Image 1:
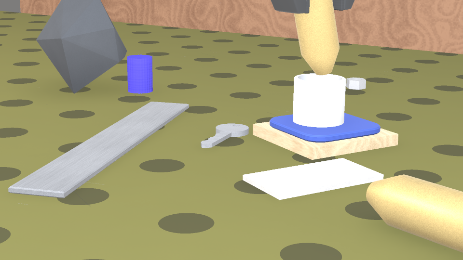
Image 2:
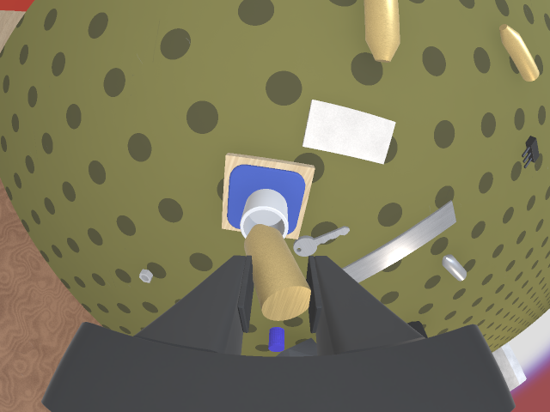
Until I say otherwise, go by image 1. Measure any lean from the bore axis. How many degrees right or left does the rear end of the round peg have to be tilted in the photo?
11° right.

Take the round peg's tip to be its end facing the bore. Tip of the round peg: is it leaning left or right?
Right.

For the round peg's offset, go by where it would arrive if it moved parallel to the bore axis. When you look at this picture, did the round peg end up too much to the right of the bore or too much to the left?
right

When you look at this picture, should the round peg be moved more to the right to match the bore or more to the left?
left

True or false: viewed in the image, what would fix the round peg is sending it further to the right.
False

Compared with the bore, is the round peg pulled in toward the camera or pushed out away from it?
Pushed out

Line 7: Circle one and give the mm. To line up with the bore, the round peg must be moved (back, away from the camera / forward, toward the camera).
Forward, toward the camera, 1.9 mm

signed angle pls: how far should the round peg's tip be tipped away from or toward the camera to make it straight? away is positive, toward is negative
-12°

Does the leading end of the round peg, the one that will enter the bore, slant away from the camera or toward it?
away

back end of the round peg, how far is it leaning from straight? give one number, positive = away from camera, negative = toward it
-12°
